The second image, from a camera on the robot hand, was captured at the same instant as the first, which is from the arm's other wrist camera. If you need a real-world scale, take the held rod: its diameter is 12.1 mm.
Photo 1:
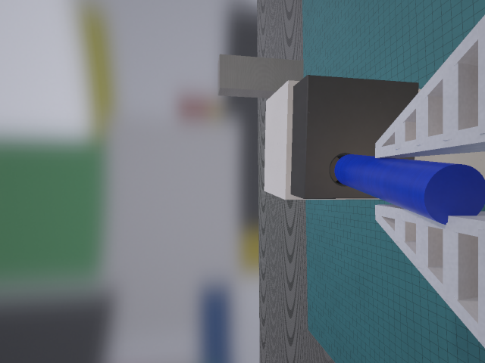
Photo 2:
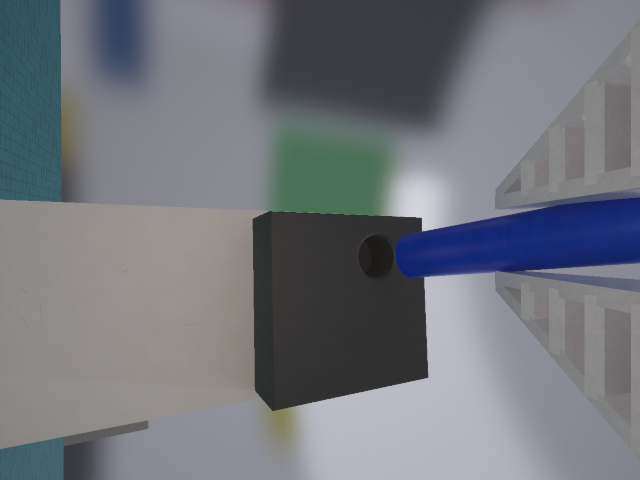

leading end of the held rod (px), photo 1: (350, 170)
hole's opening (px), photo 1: (344, 169)
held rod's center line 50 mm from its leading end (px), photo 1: (447, 193)
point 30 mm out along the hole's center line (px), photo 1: (395, 171)
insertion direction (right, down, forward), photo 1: [-0.16, -0.07, 0.99]
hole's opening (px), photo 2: (377, 256)
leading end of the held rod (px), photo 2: (410, 255)
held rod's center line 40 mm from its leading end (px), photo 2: (578, 234)
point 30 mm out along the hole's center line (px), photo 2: (456, 253)
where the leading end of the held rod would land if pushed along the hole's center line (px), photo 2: (388, 256)
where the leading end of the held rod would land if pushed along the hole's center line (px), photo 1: (336, 169)

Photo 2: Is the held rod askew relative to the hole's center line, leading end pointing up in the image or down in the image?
down

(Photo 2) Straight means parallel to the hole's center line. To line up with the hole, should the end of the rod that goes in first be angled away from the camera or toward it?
away

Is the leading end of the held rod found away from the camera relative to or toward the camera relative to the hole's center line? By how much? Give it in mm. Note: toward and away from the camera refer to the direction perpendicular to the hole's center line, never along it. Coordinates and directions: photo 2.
away, 4 mm
